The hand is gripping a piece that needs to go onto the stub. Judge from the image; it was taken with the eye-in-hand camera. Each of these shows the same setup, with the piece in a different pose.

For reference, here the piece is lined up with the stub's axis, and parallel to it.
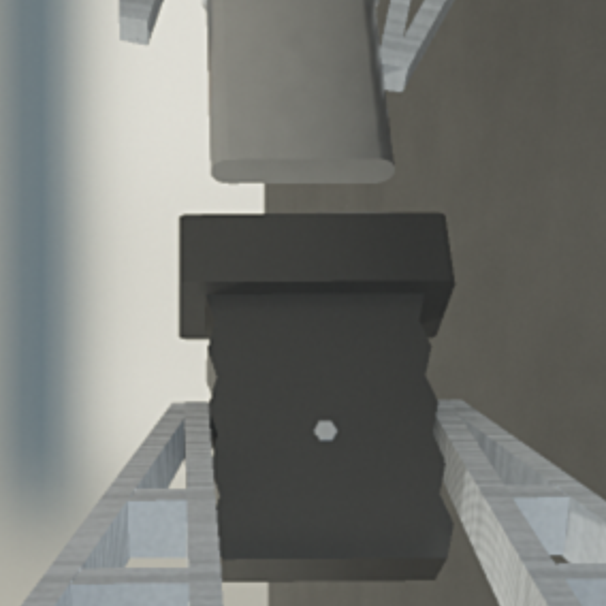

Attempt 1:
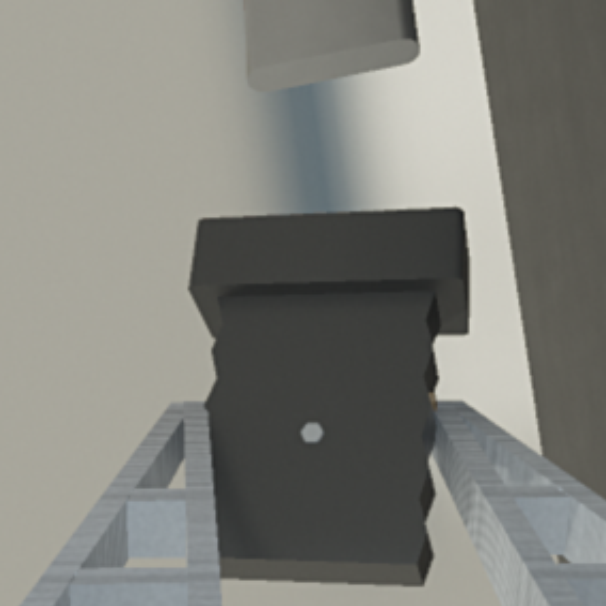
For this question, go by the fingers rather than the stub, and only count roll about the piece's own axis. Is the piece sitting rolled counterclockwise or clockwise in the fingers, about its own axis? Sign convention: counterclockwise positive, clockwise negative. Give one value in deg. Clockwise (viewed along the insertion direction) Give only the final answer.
15.3
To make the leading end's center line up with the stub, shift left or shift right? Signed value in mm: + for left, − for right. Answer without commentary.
-1.8
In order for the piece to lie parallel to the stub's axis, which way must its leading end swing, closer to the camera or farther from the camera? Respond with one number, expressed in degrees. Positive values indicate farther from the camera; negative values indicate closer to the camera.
0.9
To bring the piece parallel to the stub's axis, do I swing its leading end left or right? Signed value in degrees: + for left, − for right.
7.8
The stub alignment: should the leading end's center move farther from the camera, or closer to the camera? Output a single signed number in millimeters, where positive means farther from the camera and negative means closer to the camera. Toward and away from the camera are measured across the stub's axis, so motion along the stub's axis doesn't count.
1.0
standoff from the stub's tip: 31.1 mm

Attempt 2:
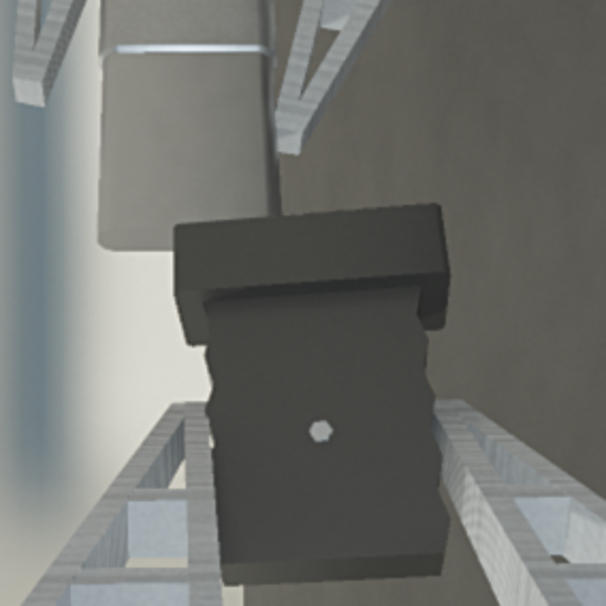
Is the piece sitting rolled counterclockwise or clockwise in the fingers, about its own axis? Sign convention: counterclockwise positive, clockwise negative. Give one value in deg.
7.4
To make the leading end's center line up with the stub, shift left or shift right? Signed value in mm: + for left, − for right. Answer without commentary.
15.6
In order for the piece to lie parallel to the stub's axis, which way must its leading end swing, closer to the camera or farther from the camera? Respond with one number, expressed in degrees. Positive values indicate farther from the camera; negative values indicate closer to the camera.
0.0
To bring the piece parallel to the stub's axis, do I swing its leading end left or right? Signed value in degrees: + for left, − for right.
0.0
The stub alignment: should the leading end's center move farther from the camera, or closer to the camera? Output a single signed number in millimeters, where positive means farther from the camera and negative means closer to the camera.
2.2
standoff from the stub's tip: 2.9 mm

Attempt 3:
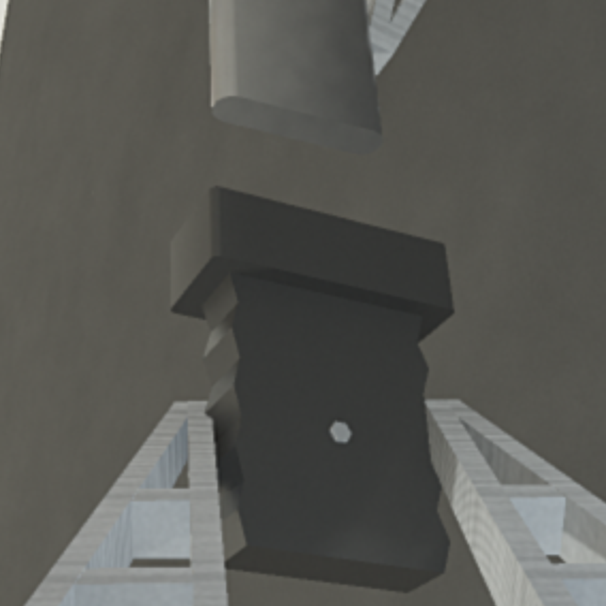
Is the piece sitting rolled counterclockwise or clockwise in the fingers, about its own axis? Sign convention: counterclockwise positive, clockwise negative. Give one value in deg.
-22.8
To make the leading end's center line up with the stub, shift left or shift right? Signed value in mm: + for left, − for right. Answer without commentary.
0.1
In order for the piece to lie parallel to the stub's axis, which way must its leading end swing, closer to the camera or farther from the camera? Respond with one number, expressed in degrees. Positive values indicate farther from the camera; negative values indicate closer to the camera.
0.0
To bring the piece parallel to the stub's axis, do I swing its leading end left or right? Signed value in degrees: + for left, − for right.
0.0
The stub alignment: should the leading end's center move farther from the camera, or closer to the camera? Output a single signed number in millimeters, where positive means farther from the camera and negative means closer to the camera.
-2.8
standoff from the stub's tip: 17.5 mm

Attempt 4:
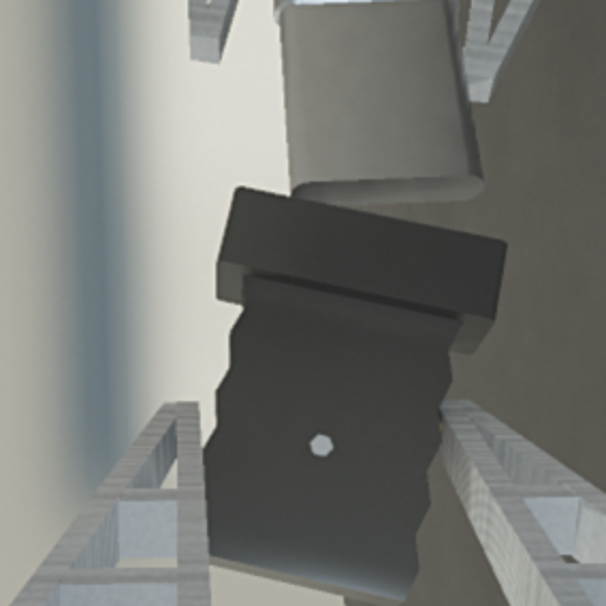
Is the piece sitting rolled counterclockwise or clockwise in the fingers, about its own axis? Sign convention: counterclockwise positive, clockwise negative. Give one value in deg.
1.5
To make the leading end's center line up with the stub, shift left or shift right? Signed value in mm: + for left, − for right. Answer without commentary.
-3.5
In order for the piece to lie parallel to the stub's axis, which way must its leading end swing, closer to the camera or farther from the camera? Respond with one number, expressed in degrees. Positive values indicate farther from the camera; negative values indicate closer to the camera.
9.0
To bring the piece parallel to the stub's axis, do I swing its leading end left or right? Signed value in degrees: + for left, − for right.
15.9
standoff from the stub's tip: 6.7 mm

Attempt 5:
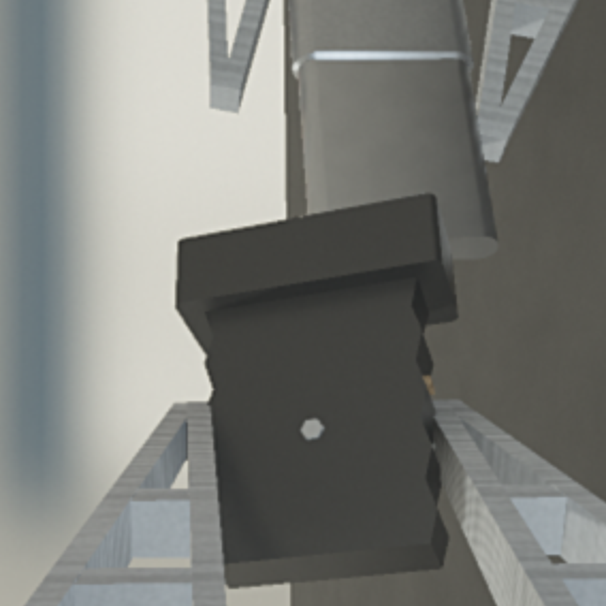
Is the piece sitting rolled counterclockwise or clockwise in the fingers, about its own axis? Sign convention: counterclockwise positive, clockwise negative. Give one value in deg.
19.4
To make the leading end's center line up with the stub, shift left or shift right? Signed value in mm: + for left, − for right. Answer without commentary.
-11.8
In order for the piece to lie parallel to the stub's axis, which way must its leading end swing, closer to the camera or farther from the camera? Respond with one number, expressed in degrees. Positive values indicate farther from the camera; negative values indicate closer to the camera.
-2.2
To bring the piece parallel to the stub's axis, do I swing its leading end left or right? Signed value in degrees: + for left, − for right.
1.8
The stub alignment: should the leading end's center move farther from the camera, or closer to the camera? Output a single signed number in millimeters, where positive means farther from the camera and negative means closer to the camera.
4.1
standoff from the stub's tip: 0.8 mm

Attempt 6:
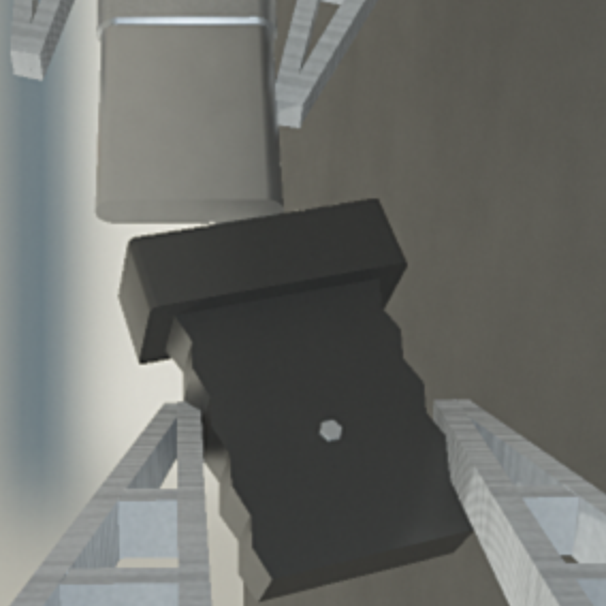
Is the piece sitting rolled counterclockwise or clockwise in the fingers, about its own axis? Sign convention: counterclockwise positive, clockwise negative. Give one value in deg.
-8.3
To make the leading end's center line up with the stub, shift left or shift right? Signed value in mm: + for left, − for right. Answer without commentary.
7.5
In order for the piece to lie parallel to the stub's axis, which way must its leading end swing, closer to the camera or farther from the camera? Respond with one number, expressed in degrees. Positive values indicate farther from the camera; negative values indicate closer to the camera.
2.2
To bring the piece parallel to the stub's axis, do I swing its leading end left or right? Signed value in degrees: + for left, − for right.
-15.8
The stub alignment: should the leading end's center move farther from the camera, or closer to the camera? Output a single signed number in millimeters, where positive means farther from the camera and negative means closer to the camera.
0.4
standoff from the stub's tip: 6.3 mm

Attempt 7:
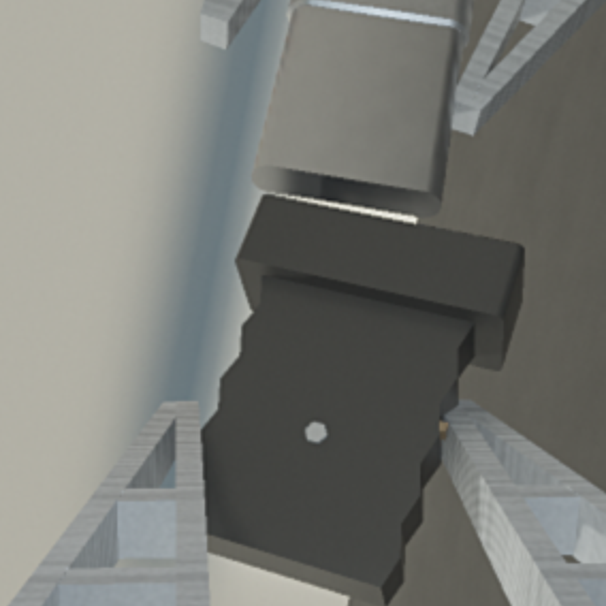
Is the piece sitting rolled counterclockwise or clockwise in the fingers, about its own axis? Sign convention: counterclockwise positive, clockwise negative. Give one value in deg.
13.2
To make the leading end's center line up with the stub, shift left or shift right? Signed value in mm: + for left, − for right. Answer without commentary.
7.2
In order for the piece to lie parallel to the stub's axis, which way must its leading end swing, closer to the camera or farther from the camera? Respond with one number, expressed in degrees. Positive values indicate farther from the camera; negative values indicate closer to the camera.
8.0
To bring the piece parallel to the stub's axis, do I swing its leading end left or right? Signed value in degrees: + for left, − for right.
8.9
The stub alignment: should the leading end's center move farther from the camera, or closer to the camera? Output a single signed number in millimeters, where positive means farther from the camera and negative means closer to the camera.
-1.9
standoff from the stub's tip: 6.4 mm
